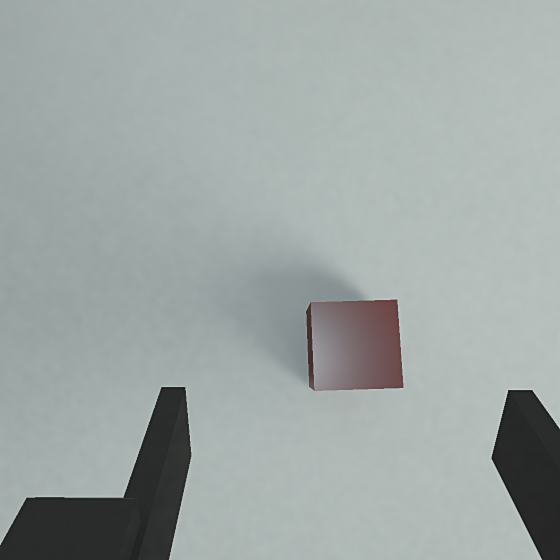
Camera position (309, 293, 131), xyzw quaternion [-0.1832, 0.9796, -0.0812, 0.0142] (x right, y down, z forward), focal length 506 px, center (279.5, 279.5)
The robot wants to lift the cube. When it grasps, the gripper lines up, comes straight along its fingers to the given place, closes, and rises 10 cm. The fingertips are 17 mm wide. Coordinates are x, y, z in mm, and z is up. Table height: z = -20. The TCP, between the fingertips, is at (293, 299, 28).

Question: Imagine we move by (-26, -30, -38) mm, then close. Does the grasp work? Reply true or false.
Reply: false

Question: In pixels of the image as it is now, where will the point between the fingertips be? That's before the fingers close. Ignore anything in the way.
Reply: (450, 336)
